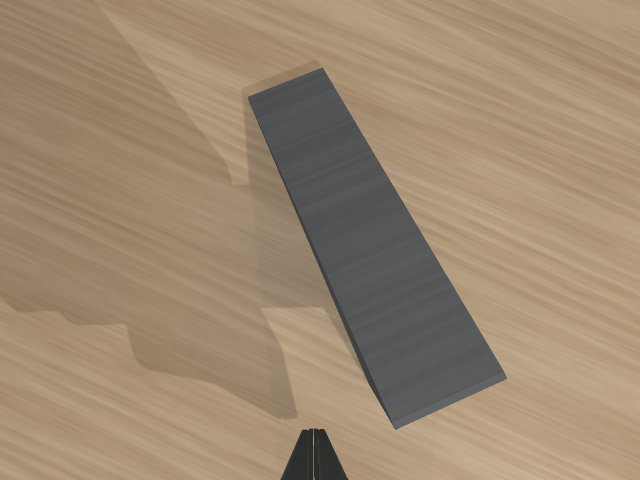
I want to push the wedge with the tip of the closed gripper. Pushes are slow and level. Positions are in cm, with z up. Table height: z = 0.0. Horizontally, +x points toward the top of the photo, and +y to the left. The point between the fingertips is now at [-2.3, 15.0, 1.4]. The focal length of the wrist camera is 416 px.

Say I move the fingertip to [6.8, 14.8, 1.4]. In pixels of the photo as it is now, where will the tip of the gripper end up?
[318, 182]

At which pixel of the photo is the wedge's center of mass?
[369, 261]

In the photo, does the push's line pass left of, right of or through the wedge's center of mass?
Left of it

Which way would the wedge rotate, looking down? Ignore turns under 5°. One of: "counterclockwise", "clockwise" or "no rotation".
clockwise
